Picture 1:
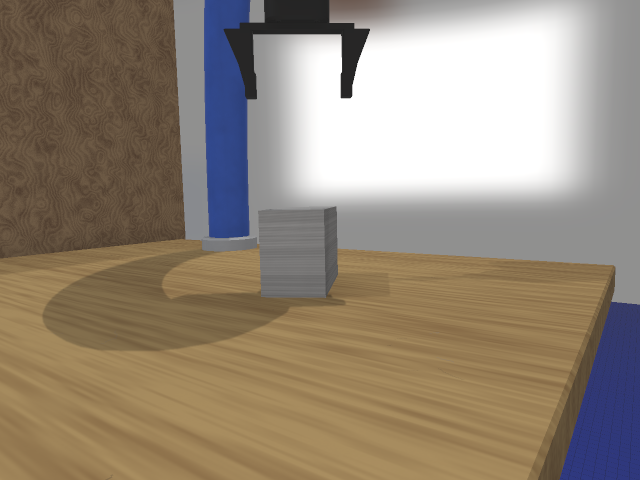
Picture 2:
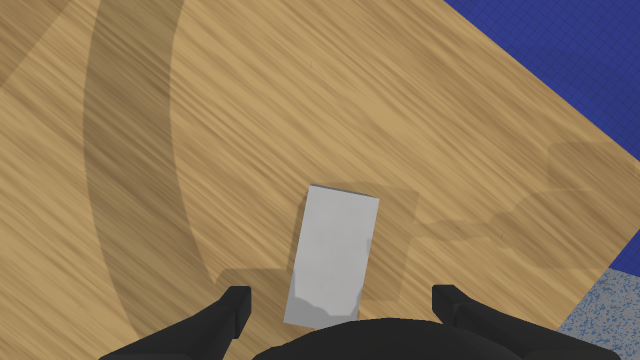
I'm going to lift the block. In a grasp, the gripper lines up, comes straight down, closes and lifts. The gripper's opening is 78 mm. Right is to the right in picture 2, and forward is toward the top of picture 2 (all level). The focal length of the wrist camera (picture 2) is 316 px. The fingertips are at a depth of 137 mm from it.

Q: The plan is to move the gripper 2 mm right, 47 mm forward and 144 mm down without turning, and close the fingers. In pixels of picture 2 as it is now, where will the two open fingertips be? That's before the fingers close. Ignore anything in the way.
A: (287, 184) and (375, 183)

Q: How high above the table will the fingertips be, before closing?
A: 30 mm

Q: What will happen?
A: It slips out as the fingers close.

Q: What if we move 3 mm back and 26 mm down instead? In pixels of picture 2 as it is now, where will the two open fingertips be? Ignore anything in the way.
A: (262, 287) and (413, 286)

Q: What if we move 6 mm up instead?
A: (248, 305) and (437, 304)

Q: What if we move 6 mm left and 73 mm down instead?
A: (265, 257) and (383, 256)

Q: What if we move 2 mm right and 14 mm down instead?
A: (262, 288) and (425, 287)
